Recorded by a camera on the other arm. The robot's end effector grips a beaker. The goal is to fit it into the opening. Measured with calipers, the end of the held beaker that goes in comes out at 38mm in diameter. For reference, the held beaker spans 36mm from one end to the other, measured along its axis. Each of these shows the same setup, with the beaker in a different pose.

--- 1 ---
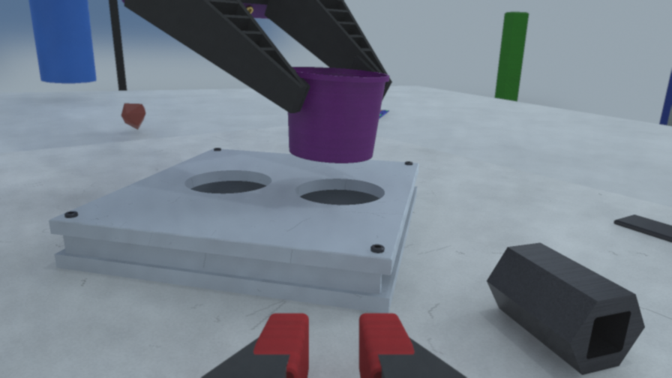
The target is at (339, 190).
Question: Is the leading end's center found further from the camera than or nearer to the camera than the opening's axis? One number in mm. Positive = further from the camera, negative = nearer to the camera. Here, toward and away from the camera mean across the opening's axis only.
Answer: -1

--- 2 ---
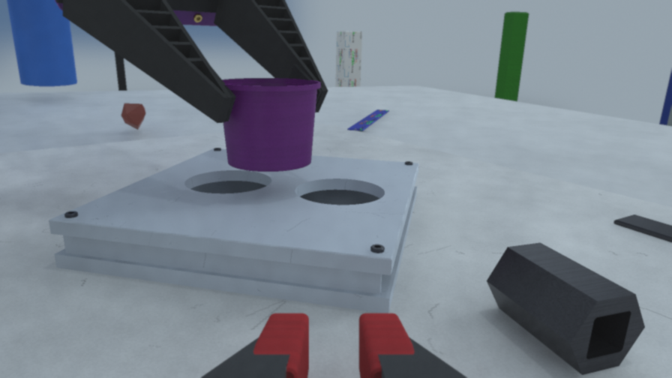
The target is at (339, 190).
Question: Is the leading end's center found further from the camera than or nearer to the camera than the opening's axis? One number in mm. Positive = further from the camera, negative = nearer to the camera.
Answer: +2

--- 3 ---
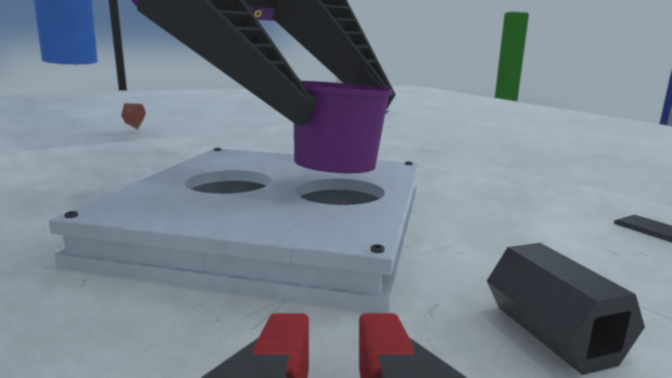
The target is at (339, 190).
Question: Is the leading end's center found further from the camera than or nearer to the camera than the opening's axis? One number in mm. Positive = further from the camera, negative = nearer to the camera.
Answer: +3

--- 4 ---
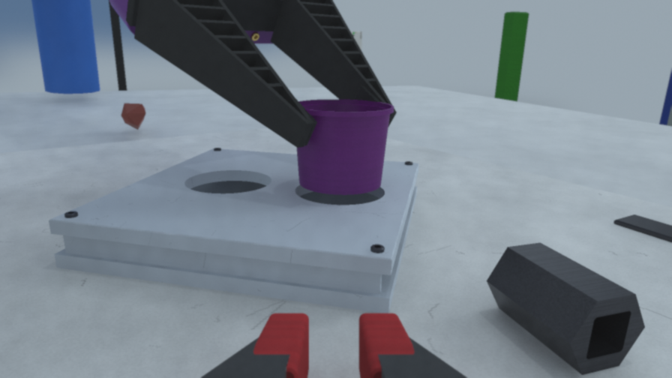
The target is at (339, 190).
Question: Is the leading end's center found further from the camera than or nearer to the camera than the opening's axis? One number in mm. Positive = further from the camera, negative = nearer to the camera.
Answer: 0

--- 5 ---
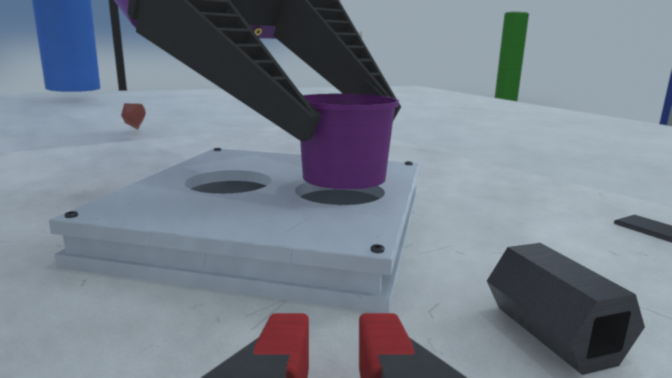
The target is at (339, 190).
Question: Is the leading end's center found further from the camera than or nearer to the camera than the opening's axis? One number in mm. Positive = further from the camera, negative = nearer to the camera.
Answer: -2

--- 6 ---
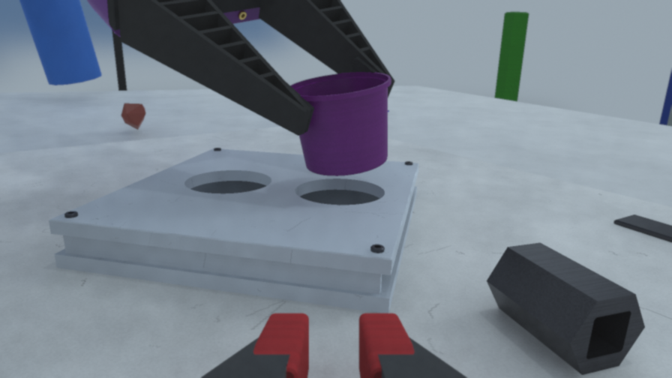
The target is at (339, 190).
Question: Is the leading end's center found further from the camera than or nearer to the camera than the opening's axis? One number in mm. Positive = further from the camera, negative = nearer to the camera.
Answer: +3

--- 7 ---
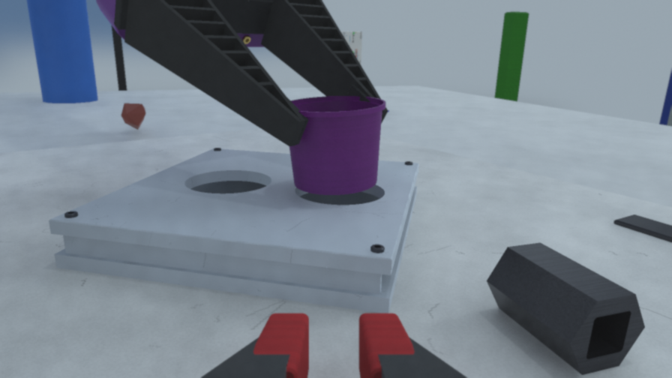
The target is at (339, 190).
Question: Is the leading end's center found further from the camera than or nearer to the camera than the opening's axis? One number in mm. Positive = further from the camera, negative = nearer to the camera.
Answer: -2

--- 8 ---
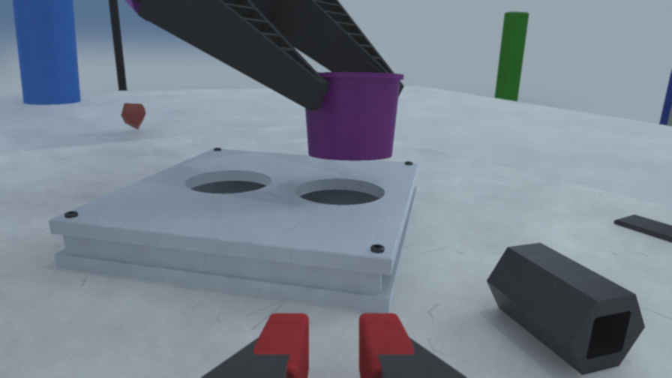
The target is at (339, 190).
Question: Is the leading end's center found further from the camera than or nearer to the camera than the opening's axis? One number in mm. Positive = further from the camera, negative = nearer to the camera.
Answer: 0
